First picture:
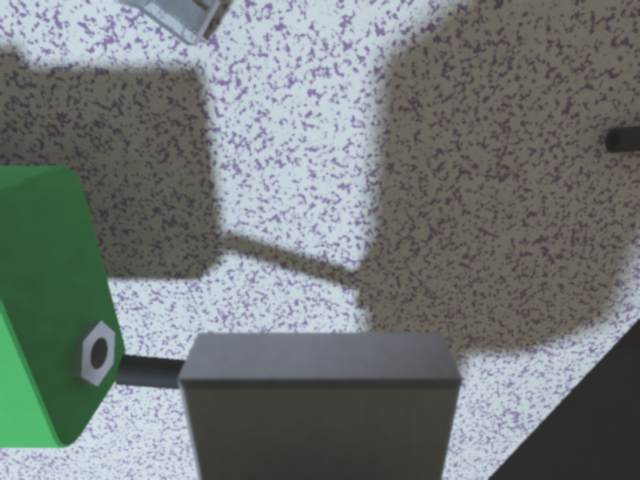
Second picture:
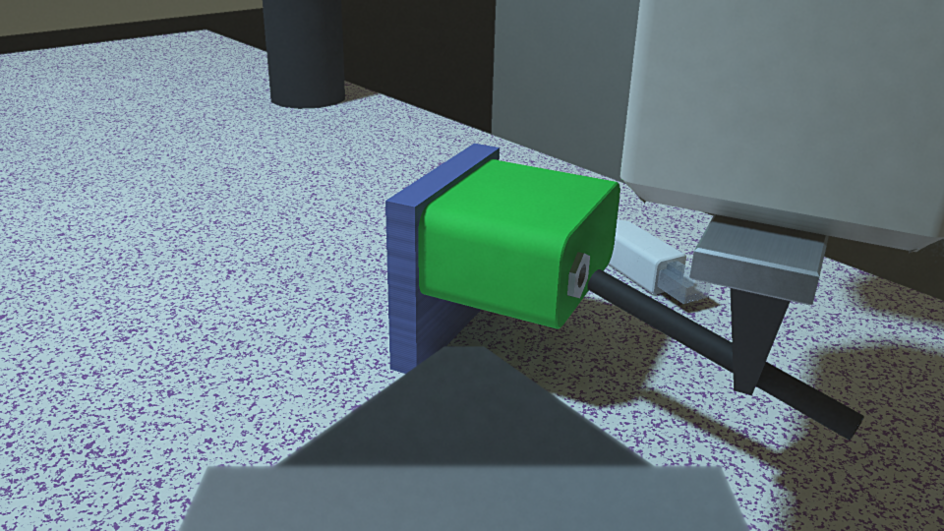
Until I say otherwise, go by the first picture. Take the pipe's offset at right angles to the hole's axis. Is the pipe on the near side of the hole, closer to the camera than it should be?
No

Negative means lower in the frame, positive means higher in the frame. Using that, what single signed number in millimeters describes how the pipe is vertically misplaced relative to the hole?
-3.4 mm

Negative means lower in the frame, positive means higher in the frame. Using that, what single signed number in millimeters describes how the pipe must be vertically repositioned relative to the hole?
+3.4 mm

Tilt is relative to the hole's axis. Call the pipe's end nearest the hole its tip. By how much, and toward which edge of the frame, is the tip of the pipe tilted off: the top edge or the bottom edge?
5° toward the top edge

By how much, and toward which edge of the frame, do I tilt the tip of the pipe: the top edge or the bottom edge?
5° toward the bottom edge

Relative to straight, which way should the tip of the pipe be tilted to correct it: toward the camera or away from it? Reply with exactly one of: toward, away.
away

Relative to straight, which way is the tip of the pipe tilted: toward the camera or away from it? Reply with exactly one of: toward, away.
toward

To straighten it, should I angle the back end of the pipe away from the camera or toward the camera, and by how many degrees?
Toward the camera, 17 degrees
